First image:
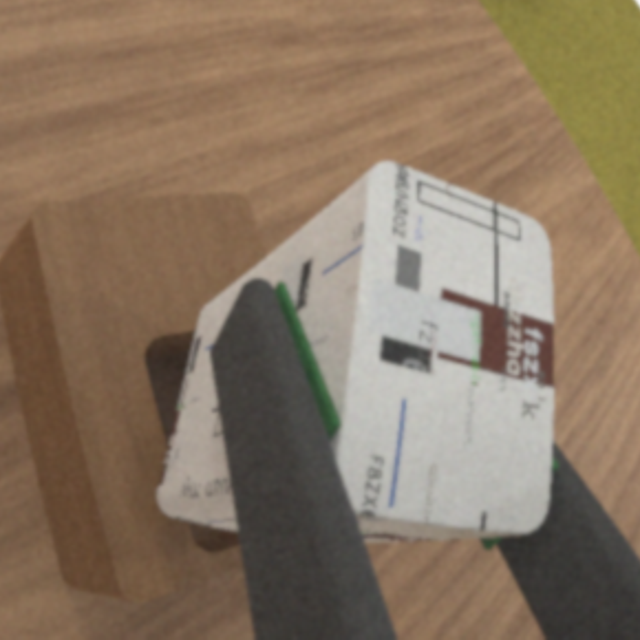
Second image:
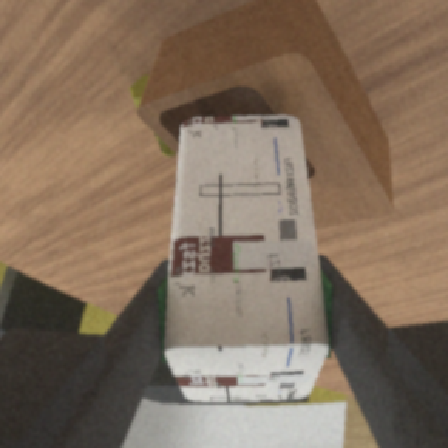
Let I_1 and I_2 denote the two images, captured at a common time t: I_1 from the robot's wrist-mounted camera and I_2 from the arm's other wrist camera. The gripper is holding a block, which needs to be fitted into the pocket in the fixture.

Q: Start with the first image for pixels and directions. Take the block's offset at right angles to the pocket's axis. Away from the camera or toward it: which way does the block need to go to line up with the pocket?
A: away

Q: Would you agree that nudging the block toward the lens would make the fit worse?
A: Yes

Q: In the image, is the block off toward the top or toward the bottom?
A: Top

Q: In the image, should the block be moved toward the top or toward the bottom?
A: Bottom

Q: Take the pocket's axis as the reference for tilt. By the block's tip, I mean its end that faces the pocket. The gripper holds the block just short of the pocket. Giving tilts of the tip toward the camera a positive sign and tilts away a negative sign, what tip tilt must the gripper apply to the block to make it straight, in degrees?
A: +10°

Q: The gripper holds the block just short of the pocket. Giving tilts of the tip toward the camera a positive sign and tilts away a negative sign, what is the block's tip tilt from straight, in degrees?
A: -10°

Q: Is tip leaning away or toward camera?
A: away

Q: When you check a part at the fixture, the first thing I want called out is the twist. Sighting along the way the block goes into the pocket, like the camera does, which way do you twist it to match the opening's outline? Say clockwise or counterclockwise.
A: counterclockwise
